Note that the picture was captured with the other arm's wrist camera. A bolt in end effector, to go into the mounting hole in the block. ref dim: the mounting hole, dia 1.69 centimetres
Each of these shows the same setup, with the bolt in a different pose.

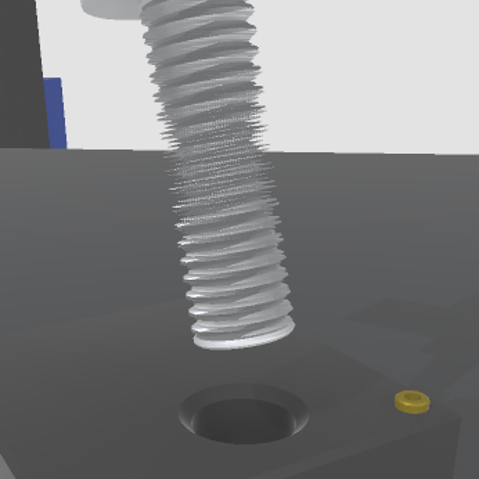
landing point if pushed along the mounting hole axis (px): (243, 411)

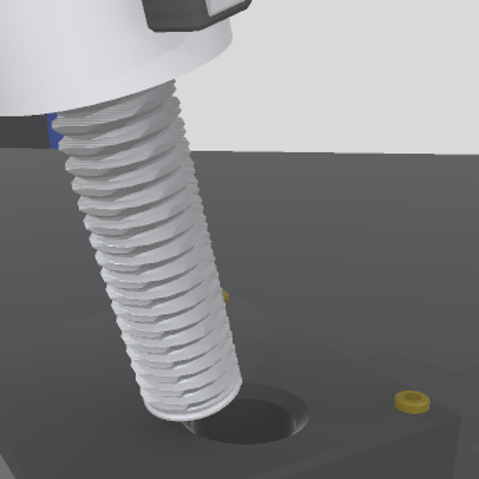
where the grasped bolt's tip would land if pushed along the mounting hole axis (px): (193, 419)

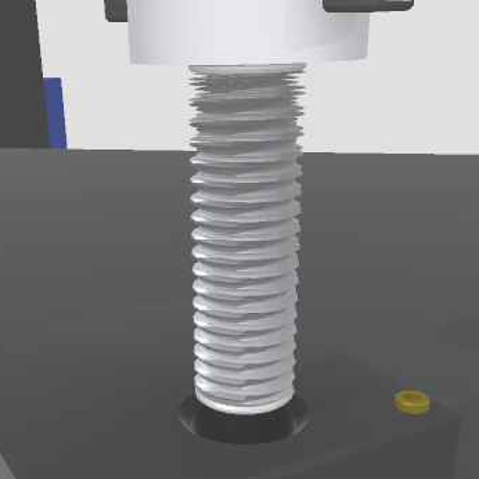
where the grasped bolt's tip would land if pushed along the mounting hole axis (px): (243, 411)

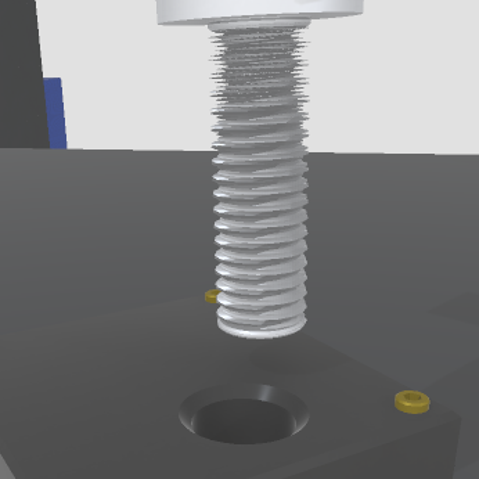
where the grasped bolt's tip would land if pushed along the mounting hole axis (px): (260, 367)

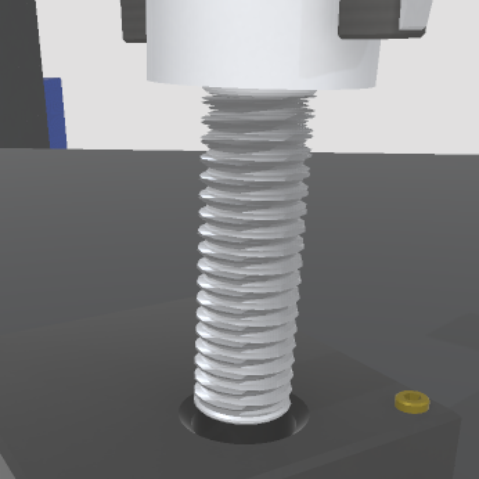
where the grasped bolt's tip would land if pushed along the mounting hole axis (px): (241, 405)

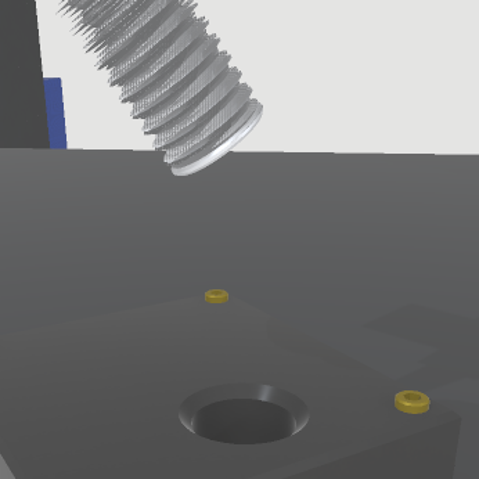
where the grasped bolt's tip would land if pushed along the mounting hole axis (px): (220, 399)

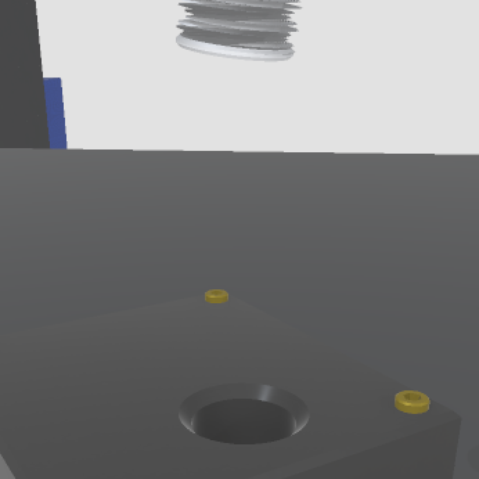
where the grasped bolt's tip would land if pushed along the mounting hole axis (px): (233, 409)

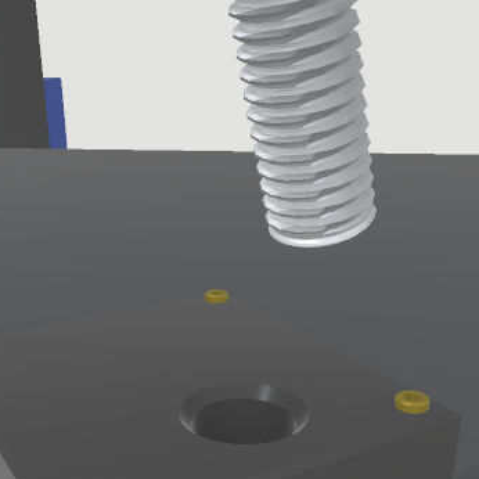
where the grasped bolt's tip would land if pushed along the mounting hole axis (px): (311, 401)
